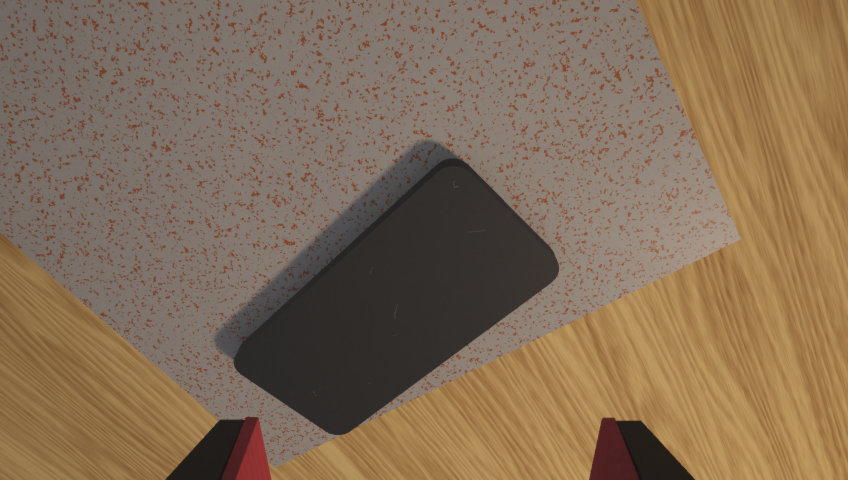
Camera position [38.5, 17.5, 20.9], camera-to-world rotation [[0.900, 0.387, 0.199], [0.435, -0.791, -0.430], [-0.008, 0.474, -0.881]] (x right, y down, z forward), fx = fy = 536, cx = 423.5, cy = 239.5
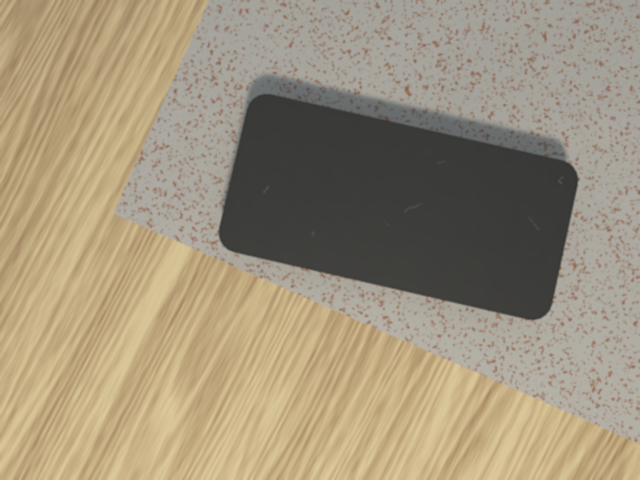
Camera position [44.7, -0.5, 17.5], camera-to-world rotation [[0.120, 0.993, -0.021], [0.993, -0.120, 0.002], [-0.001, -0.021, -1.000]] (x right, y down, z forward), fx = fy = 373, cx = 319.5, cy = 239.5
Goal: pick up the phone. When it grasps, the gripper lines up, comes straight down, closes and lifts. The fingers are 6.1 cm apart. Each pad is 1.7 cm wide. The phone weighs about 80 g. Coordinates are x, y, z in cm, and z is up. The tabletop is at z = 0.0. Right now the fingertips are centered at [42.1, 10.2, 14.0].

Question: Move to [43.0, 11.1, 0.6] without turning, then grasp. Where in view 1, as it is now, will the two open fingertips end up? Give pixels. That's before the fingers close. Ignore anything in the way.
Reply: [385, 169] and [537, 169]

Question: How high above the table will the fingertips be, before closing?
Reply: 0.6 cm

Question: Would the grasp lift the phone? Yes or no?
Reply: No

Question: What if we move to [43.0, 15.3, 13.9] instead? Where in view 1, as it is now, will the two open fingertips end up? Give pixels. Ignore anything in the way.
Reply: [431, 251] and [837, 250]

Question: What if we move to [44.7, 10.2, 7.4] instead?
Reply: [407, 299] and [608, 299]

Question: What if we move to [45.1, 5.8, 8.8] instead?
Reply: [360, 430] and [551, 430]
